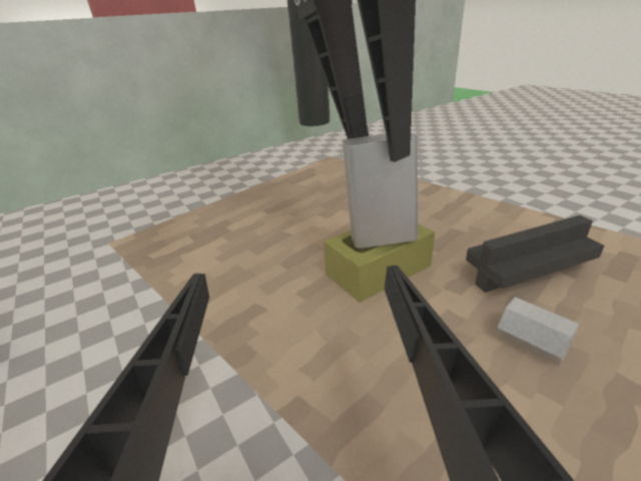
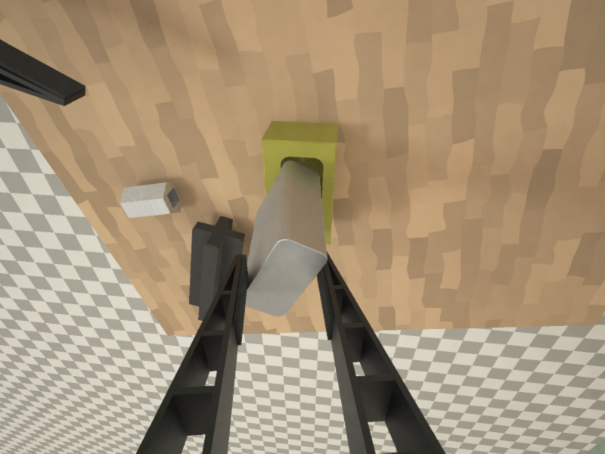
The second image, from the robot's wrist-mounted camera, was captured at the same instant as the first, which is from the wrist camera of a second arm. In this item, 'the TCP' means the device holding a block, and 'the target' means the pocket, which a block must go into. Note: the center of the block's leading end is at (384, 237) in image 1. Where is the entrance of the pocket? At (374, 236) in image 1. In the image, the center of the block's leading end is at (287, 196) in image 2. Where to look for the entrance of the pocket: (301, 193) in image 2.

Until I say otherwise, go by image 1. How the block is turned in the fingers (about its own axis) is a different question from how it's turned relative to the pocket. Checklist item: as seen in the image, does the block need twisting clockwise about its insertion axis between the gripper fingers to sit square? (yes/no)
No

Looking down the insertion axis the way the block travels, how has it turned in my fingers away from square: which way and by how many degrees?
Clockwise, 28 degrees

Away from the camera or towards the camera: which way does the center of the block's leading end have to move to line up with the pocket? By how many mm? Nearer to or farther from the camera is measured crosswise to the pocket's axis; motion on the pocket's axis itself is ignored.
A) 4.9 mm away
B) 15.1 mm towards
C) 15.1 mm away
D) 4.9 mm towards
A

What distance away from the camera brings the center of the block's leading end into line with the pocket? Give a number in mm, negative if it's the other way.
4.9

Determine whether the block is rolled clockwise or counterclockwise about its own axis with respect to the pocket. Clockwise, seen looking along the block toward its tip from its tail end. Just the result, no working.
clockwise

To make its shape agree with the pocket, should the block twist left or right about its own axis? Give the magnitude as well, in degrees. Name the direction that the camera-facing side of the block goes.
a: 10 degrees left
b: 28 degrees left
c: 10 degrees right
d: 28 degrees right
d

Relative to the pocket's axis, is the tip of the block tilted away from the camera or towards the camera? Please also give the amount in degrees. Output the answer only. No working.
towards, 5 degrees

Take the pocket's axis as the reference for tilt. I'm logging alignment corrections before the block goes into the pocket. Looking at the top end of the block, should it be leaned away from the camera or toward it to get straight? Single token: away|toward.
toward

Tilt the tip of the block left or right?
Left

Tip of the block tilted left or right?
Right

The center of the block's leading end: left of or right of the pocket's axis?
right

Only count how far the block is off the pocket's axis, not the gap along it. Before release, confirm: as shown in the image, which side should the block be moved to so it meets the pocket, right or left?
Left
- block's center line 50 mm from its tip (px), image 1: (379, 160)
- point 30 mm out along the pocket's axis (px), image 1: (375, 194)
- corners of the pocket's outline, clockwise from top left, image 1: (338, 240), (387, 220), (409, 232), (360, 254)
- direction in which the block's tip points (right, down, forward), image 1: [0.12, 0.90, 0.43]
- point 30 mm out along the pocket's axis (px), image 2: (294, 226)
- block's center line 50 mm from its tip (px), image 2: (283, 259)
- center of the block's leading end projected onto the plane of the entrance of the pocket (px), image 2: (287, 194)
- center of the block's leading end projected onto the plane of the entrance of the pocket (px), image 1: (383, 240)

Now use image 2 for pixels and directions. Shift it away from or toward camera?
Toward

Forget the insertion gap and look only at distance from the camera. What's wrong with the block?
Too far from the camera.
